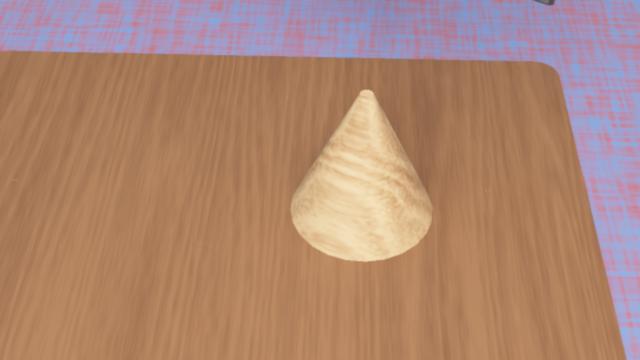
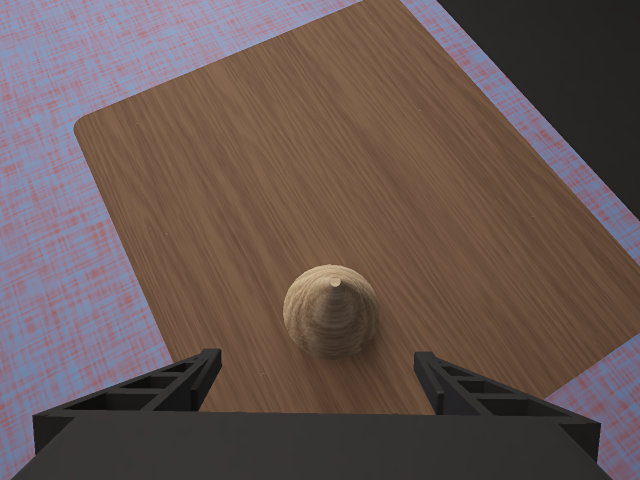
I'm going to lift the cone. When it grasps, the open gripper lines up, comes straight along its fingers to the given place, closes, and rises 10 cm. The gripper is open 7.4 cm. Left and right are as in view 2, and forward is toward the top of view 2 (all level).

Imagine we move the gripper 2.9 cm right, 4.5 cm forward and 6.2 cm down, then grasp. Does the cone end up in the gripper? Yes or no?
Yes

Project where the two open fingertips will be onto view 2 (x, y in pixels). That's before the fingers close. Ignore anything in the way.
(304, 290) and (436, 292)

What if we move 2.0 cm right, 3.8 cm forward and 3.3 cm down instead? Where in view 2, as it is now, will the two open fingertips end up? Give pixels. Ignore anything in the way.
(282, 286) and (433, 289)

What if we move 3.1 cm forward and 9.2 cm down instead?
(257, 325) and (378, 327)
